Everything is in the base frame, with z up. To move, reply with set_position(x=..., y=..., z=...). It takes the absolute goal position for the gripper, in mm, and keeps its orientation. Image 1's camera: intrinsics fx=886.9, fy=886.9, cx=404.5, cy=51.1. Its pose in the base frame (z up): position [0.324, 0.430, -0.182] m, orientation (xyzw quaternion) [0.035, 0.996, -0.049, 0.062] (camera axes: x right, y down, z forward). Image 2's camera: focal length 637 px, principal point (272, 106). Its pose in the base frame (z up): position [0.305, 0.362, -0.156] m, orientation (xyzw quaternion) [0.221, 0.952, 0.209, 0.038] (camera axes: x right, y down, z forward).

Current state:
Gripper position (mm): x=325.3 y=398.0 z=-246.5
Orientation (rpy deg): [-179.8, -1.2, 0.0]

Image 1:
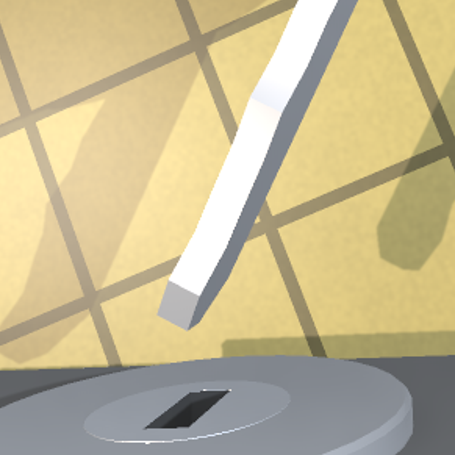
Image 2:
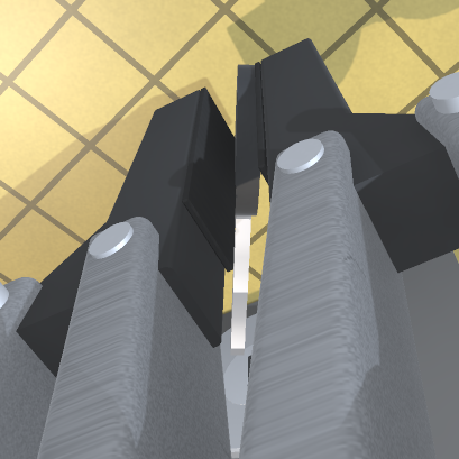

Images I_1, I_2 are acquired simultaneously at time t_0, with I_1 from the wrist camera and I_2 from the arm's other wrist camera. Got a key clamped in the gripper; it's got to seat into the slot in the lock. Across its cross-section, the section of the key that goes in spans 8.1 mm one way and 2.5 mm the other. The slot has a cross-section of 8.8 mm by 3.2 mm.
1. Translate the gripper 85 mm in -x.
set_position(x=240.3, y=398.0, z=-246.5)
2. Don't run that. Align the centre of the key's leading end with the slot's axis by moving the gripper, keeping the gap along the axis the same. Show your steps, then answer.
Now at x=325.3 y=398.0 z=-246.5
Move by x=-0.7 y=0.0 z=0.2
x: 325.3 - 0.7 = 324.6
y: 398.0 + 0.0 = 398.0
z: -246.5 + 0.2 = -246.3
Answer: set_position(x=324.6, y=398.0, z=-246.3)
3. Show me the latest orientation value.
[-179.8, -1.2, 0.0]
